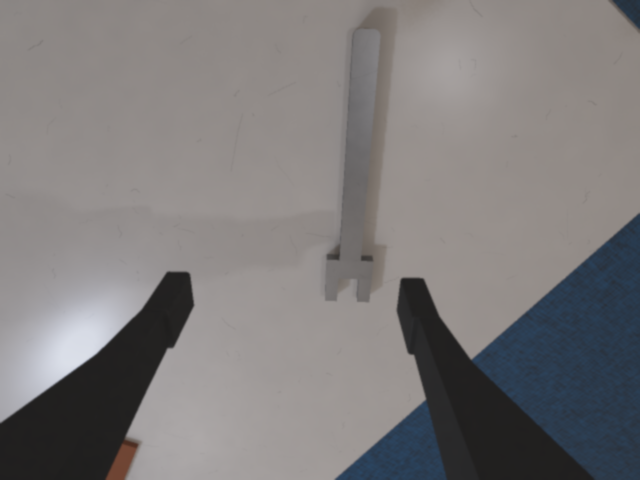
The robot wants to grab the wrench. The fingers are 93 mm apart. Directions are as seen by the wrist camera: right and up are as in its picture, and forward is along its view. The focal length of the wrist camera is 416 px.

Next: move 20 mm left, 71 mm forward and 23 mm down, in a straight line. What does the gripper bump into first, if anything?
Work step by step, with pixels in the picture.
Path of the gripper's tip: (295, 292) to (269, 315)
Height above the table: 97 mm to 44 mm
Nothing is in the way.
Answer: Nothing

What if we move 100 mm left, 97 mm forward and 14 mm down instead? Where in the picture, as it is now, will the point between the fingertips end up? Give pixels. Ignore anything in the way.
(157, 295)

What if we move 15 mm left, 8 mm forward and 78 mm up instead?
(264, 124)

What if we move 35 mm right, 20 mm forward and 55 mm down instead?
(368, 397)

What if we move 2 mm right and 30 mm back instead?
(297, 302)

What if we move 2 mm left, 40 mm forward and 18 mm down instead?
(296, 316)

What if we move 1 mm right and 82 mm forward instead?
(304, 276)

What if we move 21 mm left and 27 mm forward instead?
(257, 285)

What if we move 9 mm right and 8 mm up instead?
(314, 275)
